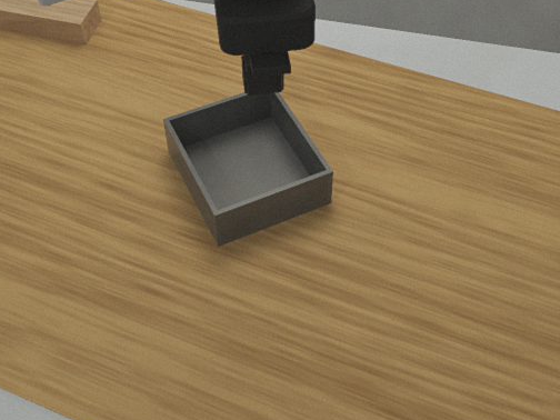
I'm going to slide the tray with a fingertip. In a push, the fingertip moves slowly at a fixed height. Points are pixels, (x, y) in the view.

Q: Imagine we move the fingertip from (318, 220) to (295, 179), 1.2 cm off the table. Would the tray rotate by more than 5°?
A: Yes.
